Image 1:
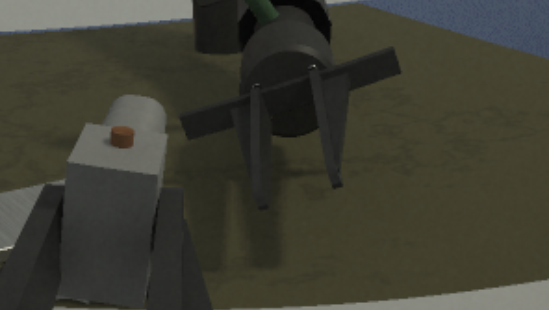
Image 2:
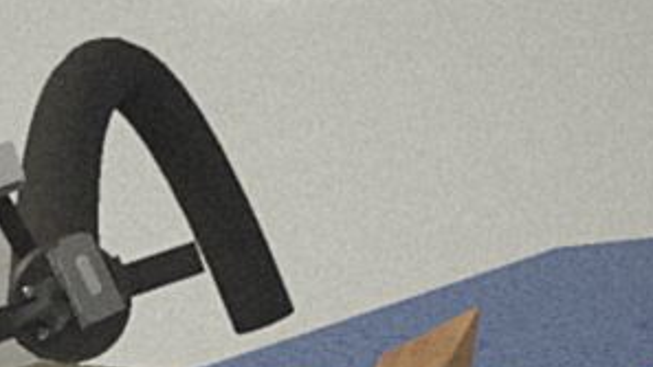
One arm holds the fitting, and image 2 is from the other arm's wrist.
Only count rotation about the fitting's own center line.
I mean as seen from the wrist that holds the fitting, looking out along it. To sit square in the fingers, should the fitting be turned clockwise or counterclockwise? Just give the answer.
Counterclockwise

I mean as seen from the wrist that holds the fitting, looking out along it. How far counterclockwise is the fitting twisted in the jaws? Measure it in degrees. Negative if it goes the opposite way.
-7
